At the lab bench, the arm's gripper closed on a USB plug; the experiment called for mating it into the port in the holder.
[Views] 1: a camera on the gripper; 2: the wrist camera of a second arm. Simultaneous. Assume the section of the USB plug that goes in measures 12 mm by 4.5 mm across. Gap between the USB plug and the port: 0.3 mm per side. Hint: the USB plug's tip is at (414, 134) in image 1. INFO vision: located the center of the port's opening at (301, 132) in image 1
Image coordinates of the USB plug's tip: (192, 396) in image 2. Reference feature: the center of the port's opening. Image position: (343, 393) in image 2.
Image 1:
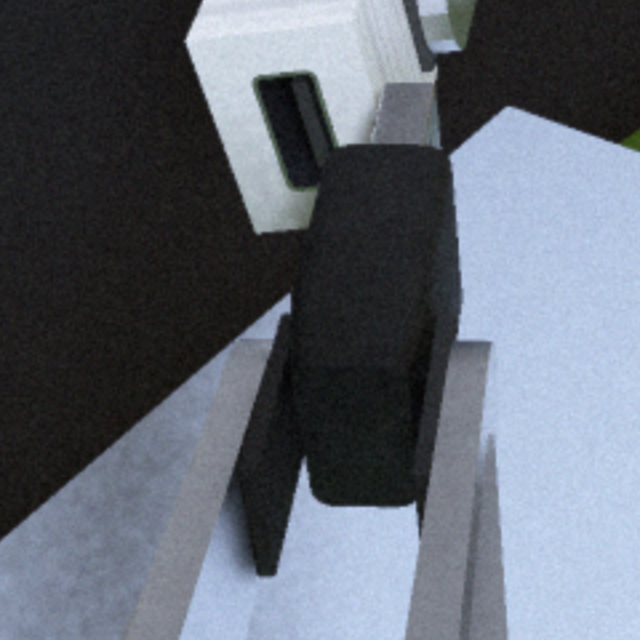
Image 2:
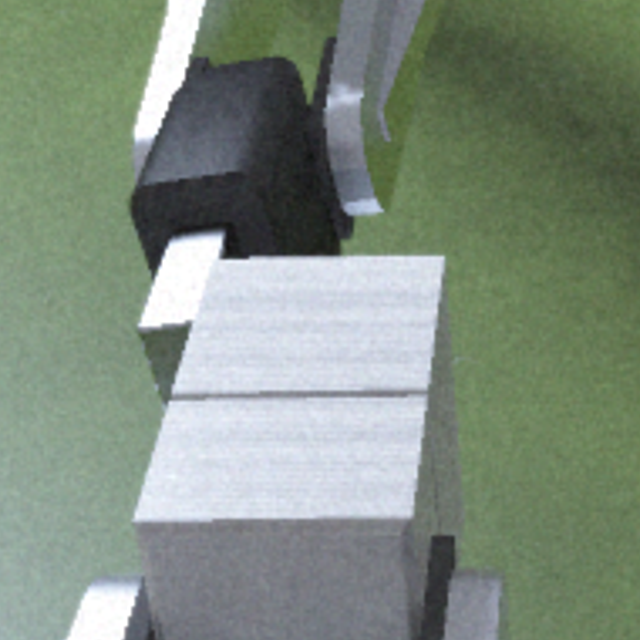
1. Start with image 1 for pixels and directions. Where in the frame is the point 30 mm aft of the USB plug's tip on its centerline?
(364, 401)
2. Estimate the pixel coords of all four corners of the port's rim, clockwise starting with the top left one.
(255, 79), (311, 73), (345, 182), (292, 188)
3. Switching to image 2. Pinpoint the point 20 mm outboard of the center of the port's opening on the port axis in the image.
(375, 220)
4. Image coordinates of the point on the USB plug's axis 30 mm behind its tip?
(263, 160)
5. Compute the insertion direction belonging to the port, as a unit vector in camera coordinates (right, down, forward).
[0.00, 0.50, -0.87]
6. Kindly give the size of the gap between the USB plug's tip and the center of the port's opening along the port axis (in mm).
1.0 mm
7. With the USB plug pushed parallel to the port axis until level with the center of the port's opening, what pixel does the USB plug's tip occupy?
(189, 406)
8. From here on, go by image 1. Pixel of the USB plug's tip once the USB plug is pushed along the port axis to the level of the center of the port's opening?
(416, 127)
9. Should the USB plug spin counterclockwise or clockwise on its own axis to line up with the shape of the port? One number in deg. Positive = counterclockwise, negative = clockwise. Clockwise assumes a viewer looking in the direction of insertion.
+8
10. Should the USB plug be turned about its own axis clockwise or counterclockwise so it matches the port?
Counterclockwise
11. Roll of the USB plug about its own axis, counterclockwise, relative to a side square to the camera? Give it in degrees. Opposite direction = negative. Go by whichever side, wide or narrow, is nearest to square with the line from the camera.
+12
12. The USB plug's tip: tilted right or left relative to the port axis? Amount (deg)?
Left, 1 degree
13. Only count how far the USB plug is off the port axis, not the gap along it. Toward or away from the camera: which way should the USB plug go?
Away from the camera
